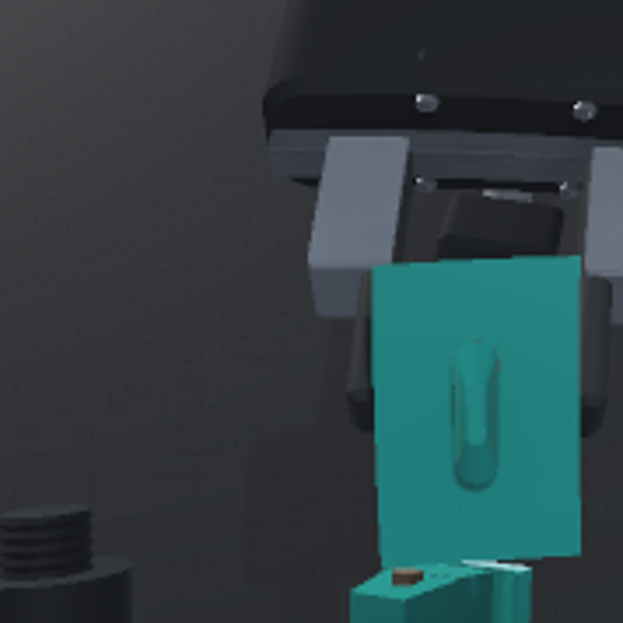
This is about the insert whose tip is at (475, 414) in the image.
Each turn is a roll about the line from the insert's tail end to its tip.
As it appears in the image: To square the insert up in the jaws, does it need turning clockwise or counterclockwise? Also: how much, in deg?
clockwise, 5 degrees
